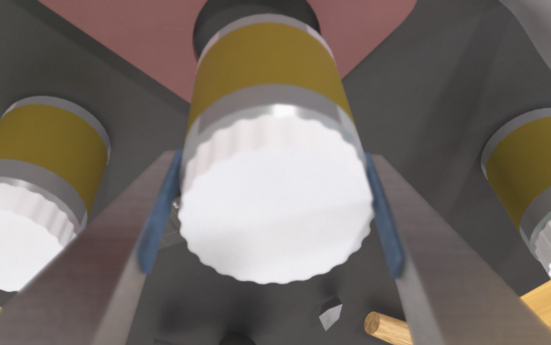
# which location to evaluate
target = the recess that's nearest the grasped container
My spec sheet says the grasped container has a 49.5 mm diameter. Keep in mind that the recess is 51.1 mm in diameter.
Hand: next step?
Move the grasped container 2.7 mm left and 1.4 mm towards the camera. Then slide it straight in.
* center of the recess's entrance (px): [257, 45]
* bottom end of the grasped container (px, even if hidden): [266, 80]
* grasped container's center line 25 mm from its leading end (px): [269, 119]
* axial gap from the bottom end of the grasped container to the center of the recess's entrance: 26.1 mm
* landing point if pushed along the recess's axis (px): [264, 48]
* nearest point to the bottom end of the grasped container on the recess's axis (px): [258, 77]
